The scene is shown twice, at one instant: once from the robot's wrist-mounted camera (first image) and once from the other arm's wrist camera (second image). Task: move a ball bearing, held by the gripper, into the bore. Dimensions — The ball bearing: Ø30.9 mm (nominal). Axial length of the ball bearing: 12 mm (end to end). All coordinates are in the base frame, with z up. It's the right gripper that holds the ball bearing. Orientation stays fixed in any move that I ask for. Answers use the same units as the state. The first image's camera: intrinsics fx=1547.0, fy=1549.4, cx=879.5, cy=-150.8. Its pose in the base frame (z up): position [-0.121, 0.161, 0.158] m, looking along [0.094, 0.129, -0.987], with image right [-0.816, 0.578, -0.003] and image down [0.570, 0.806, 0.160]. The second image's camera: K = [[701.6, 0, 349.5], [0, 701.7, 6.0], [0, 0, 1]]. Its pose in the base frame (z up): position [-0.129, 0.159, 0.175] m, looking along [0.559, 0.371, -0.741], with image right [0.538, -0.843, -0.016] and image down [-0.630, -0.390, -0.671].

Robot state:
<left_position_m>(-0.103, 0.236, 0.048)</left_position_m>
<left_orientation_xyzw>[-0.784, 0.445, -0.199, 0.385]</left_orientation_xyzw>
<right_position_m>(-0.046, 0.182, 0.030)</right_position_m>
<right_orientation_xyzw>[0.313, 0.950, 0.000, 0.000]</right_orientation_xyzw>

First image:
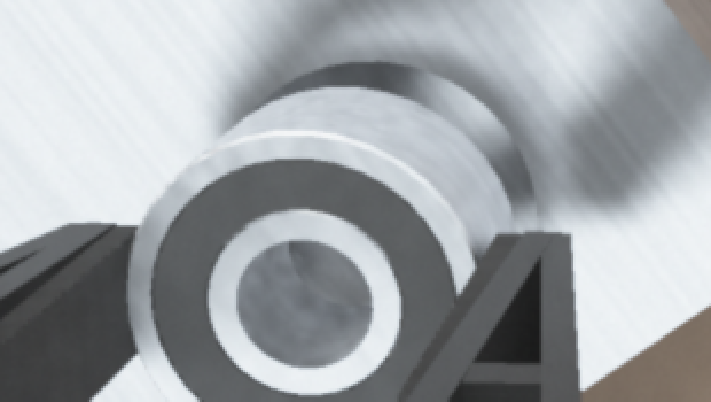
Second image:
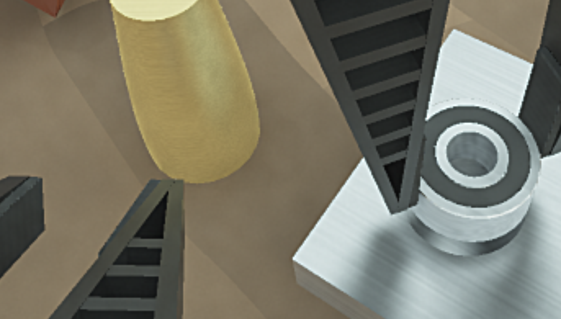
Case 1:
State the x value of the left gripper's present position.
-0.103
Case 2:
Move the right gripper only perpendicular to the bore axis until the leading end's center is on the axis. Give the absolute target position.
(-0.046, 0.182, 0.030)
